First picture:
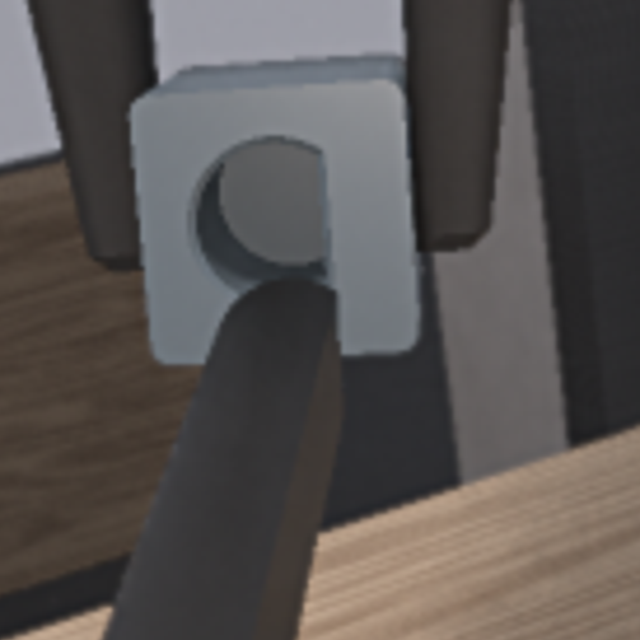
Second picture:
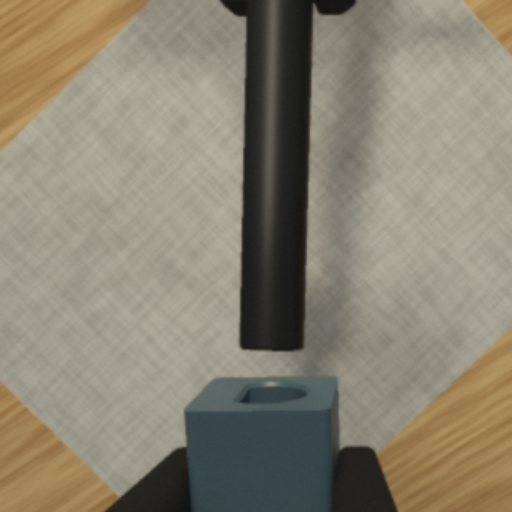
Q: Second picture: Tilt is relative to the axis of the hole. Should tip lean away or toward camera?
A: away
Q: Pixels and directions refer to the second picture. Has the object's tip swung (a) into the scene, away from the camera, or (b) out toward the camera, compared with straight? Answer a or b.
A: b
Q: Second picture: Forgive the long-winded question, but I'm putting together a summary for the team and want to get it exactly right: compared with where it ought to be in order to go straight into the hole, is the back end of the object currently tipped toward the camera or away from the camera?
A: Away
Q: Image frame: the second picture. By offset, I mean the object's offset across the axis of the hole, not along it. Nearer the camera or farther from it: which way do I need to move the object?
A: Nearer the camera.
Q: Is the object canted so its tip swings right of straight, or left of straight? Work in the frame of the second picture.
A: Left
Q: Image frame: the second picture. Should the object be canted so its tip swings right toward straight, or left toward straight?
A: Right
